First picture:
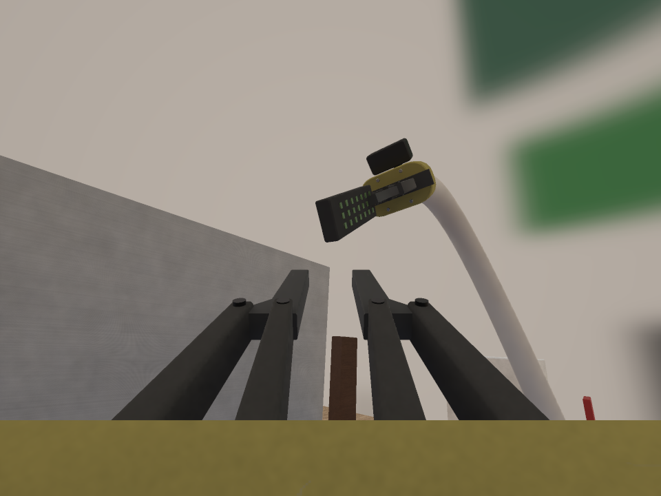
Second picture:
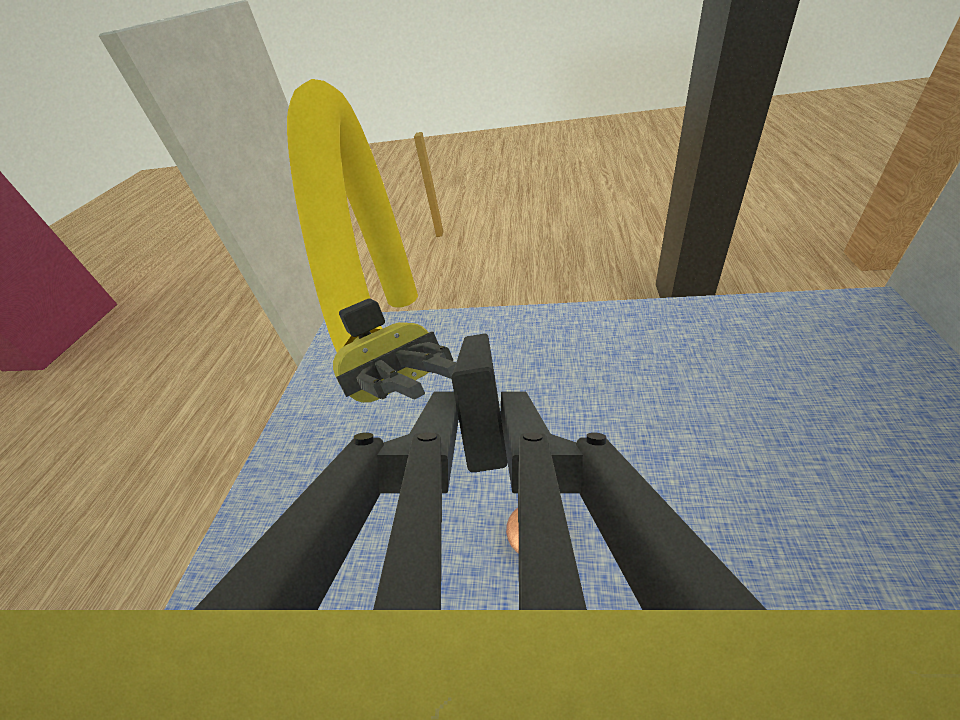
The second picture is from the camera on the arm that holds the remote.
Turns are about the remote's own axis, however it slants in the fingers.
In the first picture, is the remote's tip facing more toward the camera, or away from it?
toward

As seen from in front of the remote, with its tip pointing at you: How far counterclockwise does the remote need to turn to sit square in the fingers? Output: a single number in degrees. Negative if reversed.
9

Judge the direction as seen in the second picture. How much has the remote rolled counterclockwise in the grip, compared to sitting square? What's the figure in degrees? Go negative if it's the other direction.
9

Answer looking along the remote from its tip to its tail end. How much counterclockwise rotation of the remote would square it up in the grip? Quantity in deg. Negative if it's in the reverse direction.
9

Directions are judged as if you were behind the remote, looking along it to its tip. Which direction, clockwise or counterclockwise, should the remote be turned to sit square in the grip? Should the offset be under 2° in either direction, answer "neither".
clockwise
